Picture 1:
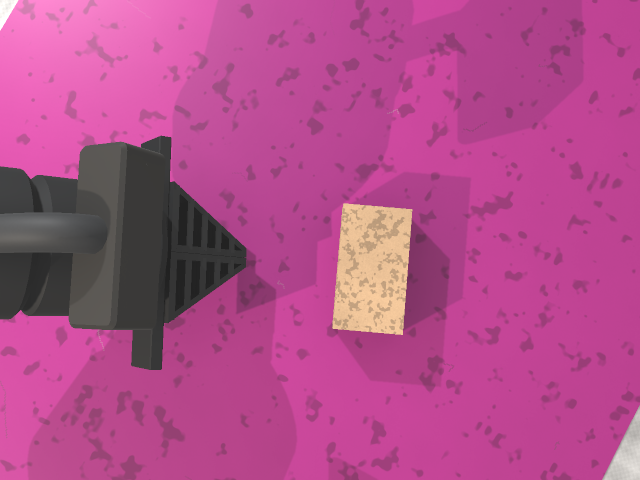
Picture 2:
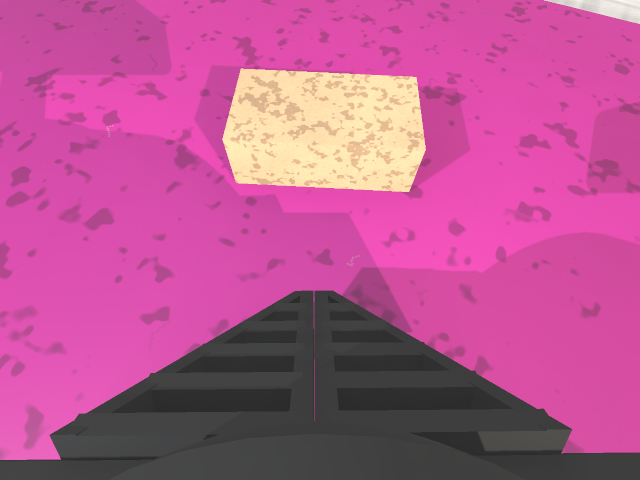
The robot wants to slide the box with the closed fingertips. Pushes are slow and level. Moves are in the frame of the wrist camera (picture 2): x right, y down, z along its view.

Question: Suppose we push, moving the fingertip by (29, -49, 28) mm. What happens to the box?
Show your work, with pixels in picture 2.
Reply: The push goes from (314, 313) to (403, 149).
In picture 2, it goes mostly up.
The center of mass is at (325, 130).
The push's line passes right of the center of mass.
Pushing up, right of the center of mass, turns it counterclockwise.
Answer: It slides, and turns counterclockwise by about 20° (seen from above).
